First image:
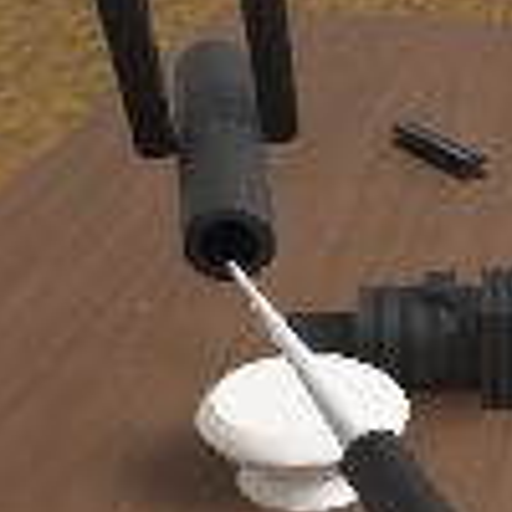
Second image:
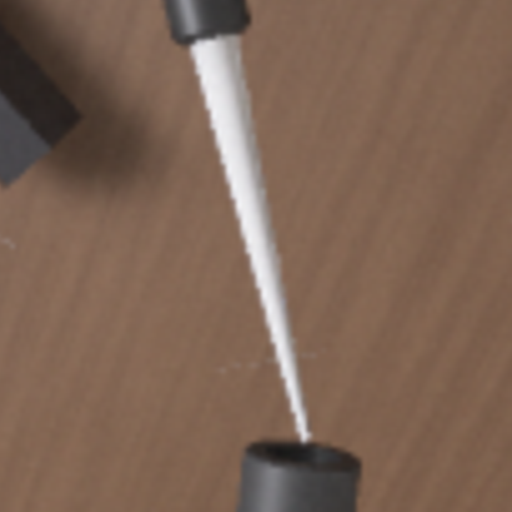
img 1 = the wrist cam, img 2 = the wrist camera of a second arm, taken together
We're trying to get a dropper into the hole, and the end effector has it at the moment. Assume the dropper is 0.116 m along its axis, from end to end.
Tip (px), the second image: [306, 438]
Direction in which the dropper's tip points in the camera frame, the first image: [-0.52, -0.61, 0.60]
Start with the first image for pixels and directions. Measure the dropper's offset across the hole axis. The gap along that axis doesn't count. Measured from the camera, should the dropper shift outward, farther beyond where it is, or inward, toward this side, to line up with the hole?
Inward
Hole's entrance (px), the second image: [302, 453]
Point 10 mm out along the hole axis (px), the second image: [312, 376]
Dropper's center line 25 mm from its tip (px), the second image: [261, 246]
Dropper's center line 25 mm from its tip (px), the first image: [294, 351]
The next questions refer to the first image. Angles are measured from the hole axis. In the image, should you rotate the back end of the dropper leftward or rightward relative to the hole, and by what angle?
Leftward, 19°
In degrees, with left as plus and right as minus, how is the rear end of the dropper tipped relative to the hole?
-19°
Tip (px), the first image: [230, 264]
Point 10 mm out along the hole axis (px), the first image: [232, 283]
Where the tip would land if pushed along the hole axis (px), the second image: [304, 449]
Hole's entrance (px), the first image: [229, 245]
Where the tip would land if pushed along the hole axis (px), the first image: [230, 259]
